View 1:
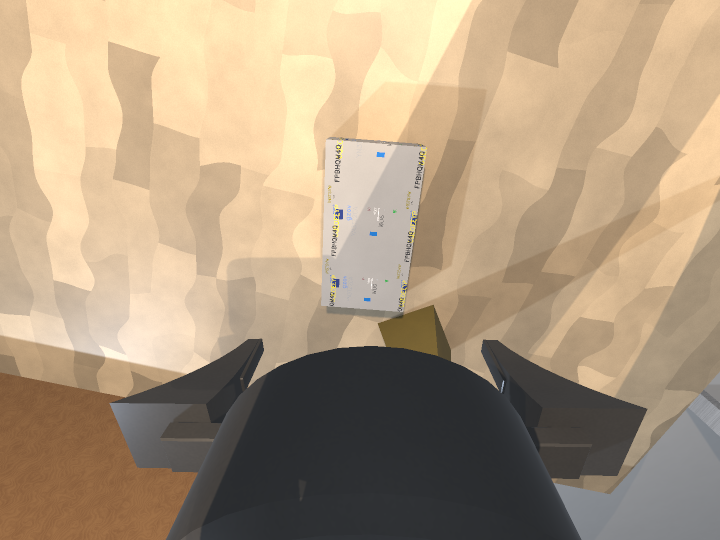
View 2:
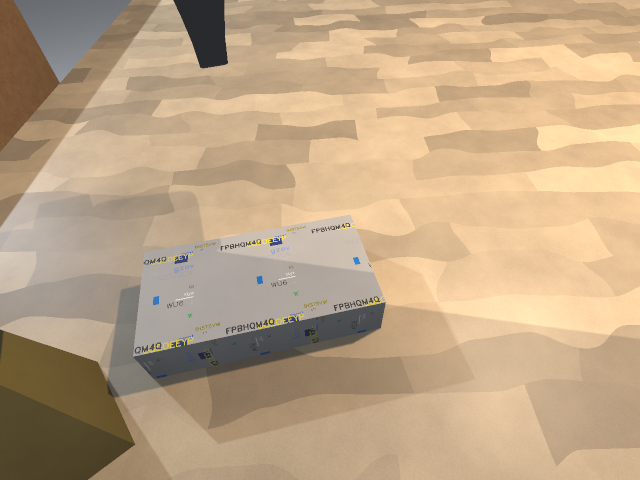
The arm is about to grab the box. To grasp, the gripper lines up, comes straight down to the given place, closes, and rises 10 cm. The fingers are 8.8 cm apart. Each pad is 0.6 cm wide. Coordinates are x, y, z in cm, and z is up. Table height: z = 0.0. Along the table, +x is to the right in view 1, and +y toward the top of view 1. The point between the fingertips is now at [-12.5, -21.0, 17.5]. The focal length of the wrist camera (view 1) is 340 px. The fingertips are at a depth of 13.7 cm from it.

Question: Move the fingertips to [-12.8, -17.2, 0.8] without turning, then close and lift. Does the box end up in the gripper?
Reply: Yes.

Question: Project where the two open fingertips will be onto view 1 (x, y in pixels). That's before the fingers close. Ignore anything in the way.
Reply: [313, 179] and [422, 178]

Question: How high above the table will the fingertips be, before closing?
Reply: 0.8 cm

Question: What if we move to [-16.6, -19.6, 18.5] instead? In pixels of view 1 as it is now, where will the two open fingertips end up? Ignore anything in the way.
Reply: [138, 328] and [378, 329]

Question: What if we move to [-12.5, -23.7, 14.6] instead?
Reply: [285, 353] and [456, 354]

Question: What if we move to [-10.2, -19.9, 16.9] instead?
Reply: [319, 316] and [538, 316]

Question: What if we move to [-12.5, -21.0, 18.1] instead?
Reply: [258, 354] and [486, 355]

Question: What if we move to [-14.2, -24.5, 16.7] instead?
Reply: [240, 395] and [428, 397]

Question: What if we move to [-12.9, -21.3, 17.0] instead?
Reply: [256, 344] and [465, 345]

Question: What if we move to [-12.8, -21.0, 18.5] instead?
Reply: [247, 361] and [481, 362]

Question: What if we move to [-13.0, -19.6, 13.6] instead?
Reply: [272, 274] and [451, 273]
